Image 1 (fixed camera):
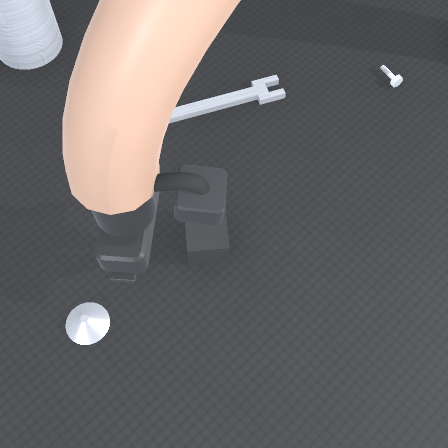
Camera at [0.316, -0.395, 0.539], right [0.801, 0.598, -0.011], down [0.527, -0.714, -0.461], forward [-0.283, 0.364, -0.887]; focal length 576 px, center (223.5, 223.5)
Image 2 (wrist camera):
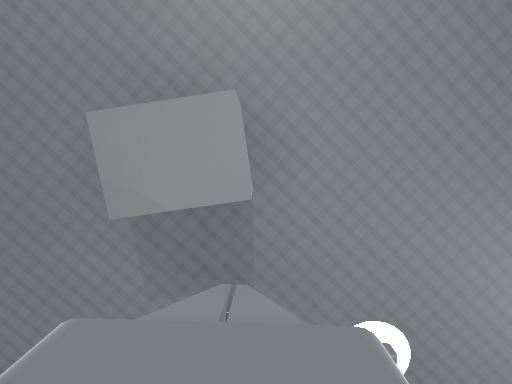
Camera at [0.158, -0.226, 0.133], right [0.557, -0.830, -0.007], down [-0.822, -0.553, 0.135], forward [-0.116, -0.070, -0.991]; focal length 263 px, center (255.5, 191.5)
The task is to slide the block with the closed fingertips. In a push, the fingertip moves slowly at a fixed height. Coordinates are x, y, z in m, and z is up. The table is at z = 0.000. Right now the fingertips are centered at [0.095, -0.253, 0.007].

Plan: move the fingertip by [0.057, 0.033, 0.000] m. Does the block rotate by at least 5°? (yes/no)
yes

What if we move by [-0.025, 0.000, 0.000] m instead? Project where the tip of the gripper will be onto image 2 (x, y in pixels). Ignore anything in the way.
[207, 328]

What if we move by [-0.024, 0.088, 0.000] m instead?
[58, 234]
